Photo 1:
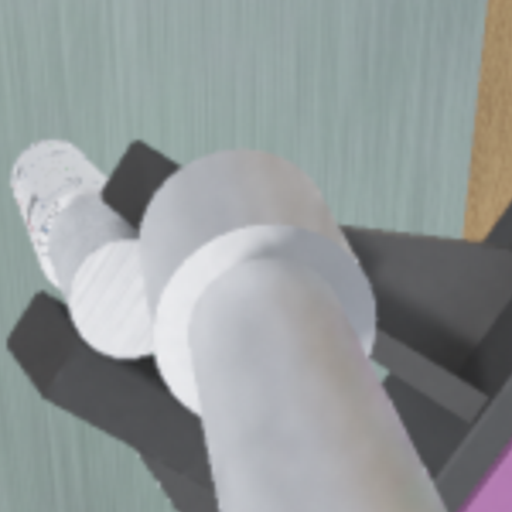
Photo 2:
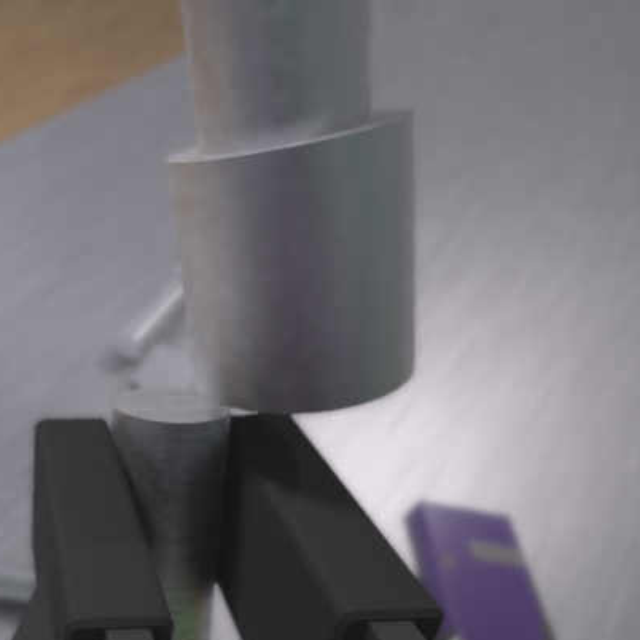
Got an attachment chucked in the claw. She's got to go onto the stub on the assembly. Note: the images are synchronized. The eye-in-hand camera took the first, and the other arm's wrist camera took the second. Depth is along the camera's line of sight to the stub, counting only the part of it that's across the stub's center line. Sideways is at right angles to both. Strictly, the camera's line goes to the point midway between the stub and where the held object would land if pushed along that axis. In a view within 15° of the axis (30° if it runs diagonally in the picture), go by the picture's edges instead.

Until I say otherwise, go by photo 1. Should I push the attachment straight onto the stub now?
No. Tilt the attachment's back end 3° to the right and 12° toward the top of the picture, pivoting on its leading end. Shift the attachment 10.8 mm to the left and 6.8 mm toward the bottom of the picture. Then push it straight on.
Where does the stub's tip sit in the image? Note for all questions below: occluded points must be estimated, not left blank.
(129, 299)
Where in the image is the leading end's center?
(234, 243)
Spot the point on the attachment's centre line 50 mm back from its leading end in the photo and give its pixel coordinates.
(311, 467)
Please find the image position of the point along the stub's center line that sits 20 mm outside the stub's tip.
(152, 334)
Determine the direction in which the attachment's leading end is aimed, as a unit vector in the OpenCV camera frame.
[-0.01, -0.51, 0.86]
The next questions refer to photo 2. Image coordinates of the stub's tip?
(169, 403)
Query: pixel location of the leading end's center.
(297, 371)
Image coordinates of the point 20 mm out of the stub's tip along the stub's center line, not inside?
(180, 222)
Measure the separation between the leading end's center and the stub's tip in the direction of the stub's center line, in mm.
4.9 mm
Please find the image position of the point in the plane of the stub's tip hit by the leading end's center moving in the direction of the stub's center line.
(291, 416)
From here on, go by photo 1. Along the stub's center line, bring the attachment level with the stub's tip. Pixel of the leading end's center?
(226, 237)
